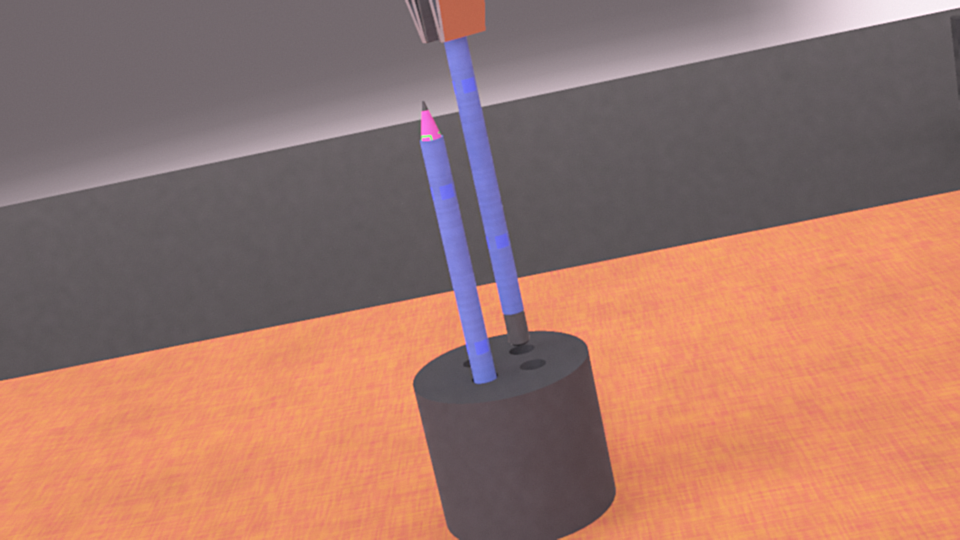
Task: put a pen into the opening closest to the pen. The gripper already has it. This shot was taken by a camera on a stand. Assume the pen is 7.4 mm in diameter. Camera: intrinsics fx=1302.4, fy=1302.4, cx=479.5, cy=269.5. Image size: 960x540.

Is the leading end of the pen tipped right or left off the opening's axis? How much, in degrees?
0.0°
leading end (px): [520, 342]
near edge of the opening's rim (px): [522, 354]
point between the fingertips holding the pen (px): [453, 36]
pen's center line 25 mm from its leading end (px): [505, 273]
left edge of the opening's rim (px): [508, 352]
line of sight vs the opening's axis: 69.8°
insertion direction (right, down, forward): [0.21, 0.94, 0.28]
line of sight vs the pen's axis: 70.3°
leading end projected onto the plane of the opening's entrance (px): [521, 350]
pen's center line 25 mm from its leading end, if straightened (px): [505, 274]
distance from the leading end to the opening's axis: 0.7 mm
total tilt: 0.2°
